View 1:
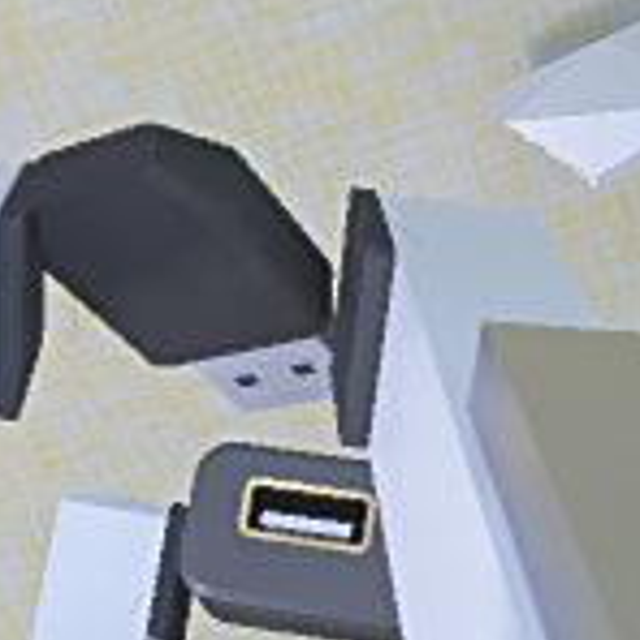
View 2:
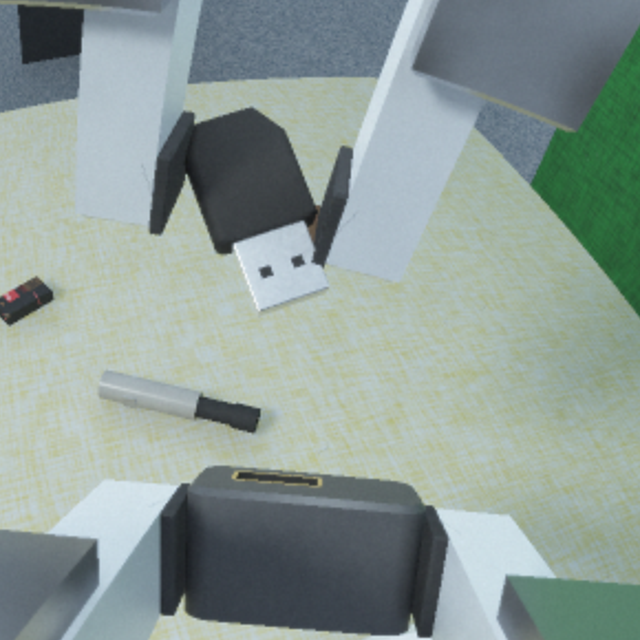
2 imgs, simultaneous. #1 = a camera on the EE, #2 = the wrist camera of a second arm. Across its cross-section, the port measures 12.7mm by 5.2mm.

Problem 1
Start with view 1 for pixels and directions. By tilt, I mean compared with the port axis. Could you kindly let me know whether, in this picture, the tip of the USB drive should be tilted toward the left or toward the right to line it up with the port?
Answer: The tip should be tilted toward the left.
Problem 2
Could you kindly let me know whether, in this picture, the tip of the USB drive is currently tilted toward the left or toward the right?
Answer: The tip is tilted toward the right.
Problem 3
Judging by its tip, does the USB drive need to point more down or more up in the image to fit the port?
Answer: up
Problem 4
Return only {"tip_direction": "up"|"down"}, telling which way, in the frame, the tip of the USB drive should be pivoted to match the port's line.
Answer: {"tip_direction": "up"}
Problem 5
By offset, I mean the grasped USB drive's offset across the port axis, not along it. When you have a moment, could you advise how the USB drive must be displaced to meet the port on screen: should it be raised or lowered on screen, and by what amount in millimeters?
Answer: Lowered, 5.9 mm
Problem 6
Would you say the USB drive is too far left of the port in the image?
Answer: No
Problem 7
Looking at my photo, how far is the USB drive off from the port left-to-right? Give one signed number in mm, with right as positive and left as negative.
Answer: +0.8 mm
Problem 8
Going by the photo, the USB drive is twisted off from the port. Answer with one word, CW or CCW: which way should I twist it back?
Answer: CW
